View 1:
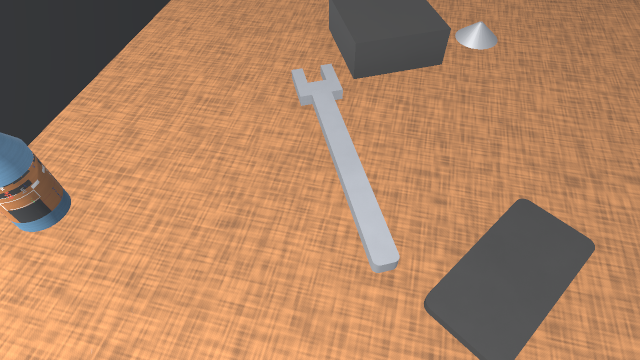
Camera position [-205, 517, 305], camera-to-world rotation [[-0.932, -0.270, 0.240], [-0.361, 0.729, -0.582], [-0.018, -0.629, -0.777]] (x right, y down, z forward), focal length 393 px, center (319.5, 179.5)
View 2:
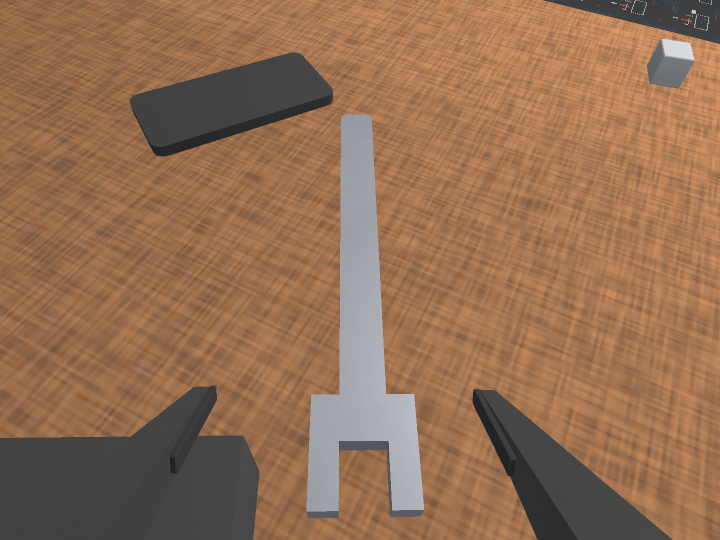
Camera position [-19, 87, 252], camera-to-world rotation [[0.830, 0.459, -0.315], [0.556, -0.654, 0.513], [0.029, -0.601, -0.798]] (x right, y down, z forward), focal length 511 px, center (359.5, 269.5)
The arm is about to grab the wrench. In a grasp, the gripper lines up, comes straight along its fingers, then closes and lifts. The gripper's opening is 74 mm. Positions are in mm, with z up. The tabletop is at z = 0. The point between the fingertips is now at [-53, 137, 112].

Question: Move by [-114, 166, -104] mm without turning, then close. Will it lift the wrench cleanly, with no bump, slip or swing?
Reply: No

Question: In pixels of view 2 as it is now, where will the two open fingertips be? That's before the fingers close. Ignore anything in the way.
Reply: [293, 178] and [400, 180]
